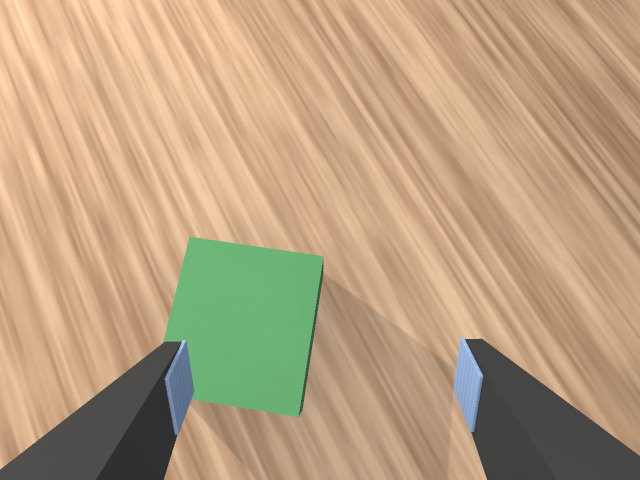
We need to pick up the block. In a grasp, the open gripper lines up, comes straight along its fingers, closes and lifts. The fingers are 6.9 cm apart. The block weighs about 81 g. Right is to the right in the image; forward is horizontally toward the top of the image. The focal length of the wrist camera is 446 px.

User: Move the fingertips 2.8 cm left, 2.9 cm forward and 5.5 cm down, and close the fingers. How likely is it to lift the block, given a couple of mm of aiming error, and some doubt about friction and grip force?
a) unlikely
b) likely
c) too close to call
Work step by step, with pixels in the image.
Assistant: Open fingertips: (164, 292) and (338, 290)
Their height above the table: 2.1 cm
Way in: clear.
The fingers overlap it by 1.8 cm from their tips.
Width at the pads: 5.6 cm
Once gripped, the pads press on it about 10° from head-on.
Weight: about 81 g
Center of mass: (247, 325)
The pads can hold that.
Answer: b

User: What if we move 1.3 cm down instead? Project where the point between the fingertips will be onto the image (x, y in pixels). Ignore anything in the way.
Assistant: (323, 366)

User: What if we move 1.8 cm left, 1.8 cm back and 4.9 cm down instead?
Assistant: (272, 421)

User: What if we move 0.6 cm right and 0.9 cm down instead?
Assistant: (346, 365)
